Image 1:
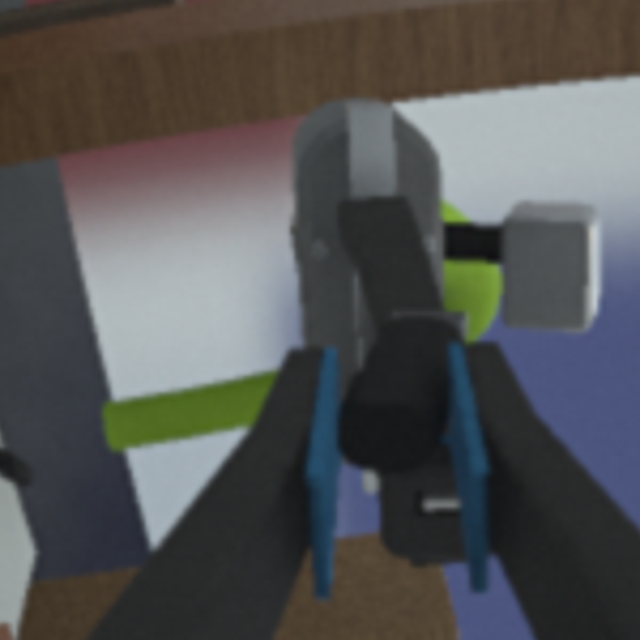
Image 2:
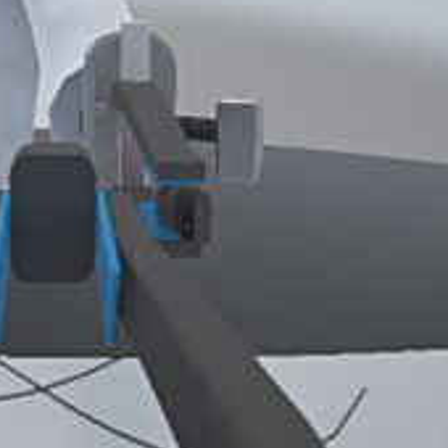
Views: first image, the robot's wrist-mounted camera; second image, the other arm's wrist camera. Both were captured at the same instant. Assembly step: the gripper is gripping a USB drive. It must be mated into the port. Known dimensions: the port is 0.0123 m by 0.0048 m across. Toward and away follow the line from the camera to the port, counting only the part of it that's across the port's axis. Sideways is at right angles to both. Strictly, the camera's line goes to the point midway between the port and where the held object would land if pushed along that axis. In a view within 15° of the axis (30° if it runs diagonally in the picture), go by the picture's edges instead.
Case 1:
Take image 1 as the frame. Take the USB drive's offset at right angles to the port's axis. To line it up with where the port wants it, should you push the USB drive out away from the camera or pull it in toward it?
Push out
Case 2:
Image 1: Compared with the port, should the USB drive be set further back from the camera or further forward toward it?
Further back
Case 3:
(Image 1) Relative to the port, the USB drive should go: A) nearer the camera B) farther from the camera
B
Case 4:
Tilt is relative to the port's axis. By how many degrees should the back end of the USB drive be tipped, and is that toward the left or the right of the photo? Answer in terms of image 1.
9.1°, toward the right.
